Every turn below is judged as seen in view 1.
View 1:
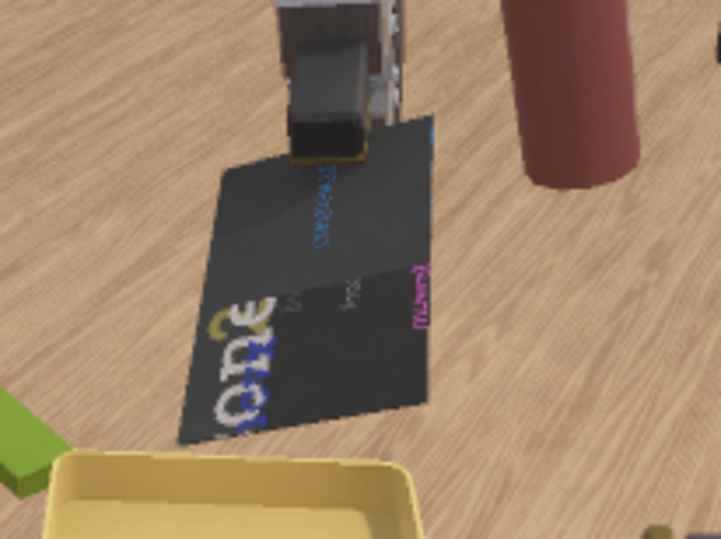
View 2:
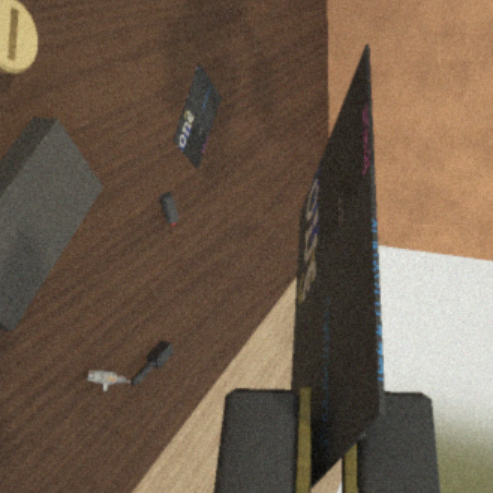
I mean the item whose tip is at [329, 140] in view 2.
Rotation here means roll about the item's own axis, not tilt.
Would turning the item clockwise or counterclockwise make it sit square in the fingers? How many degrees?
17° clockwise
